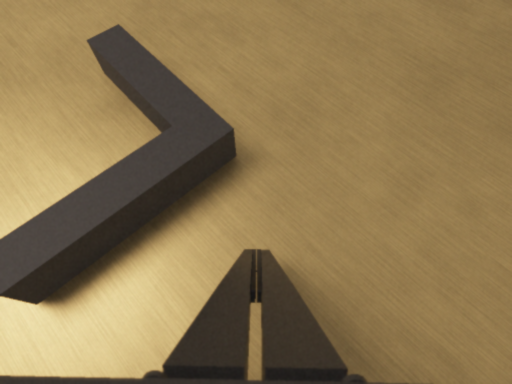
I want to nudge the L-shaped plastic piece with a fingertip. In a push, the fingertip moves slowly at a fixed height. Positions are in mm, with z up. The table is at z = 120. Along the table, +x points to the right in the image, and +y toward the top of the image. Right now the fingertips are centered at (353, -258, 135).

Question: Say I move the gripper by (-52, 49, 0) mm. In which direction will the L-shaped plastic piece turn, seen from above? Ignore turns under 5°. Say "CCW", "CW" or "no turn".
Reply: no turn

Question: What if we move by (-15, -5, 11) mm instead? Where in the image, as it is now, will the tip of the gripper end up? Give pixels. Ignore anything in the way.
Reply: (221, 257)

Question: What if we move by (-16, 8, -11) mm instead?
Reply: (223, 244)

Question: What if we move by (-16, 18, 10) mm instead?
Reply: (220, 208)
